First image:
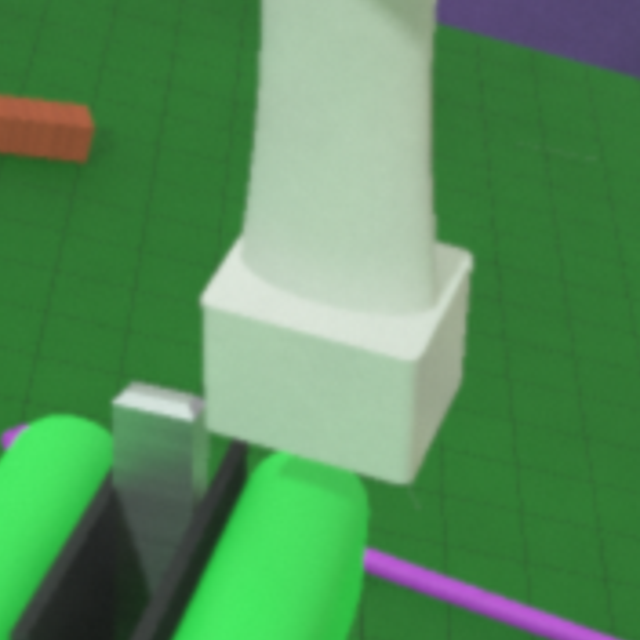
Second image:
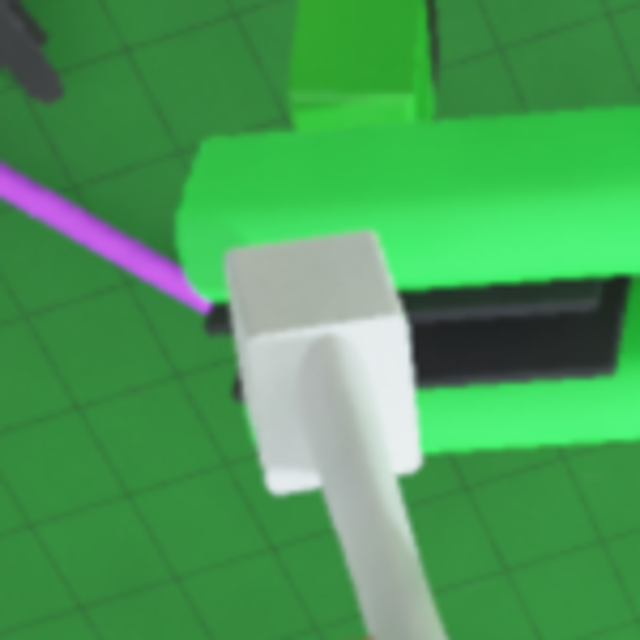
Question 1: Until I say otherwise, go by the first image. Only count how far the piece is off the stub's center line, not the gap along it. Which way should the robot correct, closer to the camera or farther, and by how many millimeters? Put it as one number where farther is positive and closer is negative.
+4 mm

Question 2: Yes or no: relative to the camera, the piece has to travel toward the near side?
No

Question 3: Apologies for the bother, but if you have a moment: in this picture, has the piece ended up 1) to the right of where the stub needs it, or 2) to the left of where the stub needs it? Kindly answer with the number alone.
1

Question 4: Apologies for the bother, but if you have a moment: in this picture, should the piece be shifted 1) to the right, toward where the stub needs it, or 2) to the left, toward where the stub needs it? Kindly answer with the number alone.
2

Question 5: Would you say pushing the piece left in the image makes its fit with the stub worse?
No

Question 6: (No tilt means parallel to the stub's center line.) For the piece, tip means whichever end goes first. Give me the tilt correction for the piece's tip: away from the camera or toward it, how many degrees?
Toward the camera, 15°
